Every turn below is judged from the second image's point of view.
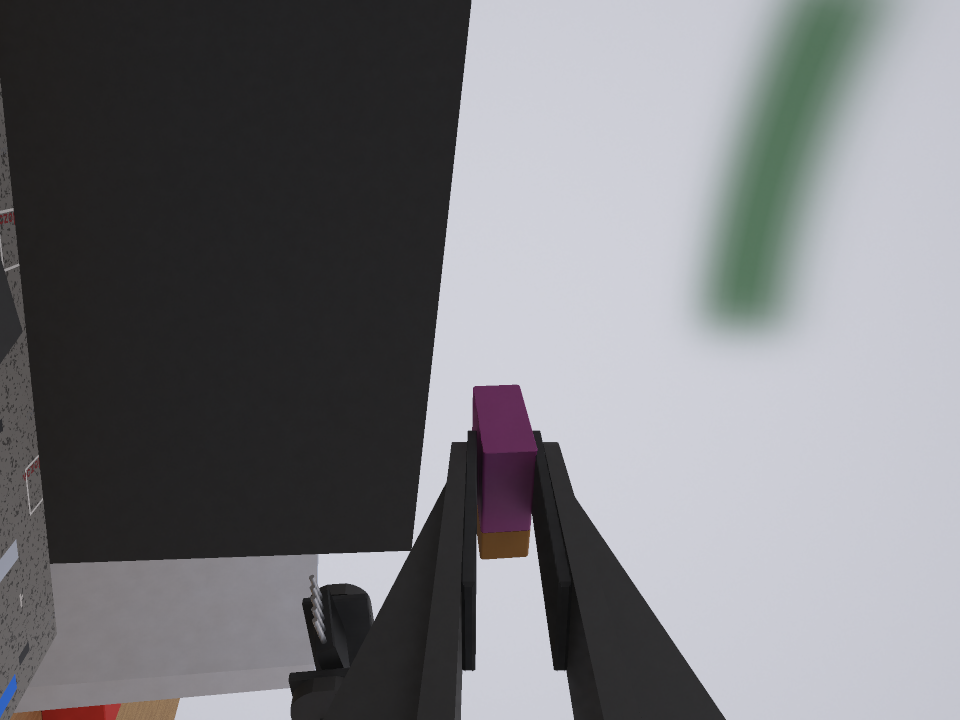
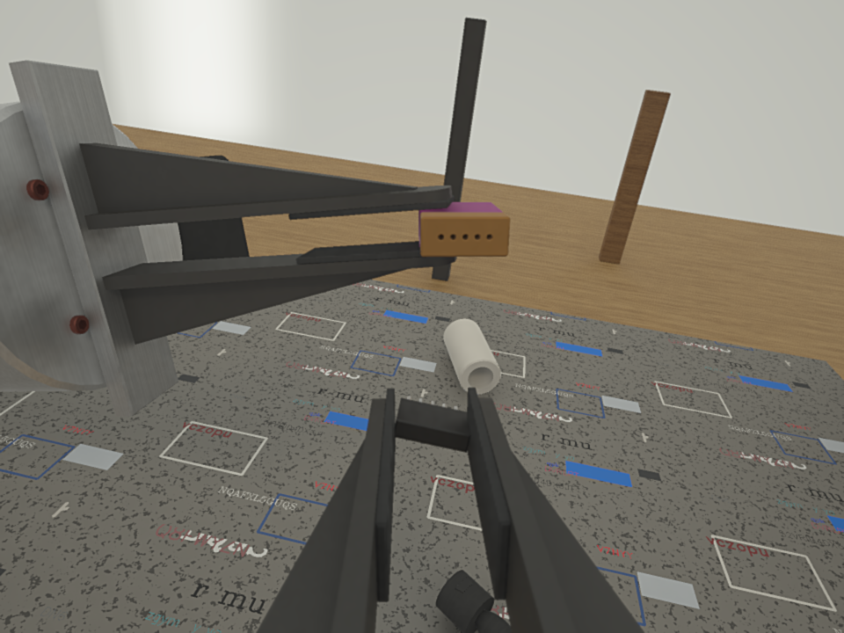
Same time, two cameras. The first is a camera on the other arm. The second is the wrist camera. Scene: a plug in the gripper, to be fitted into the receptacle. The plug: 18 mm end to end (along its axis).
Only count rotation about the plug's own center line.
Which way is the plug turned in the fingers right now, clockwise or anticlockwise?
clockwise
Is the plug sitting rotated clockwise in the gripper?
yes
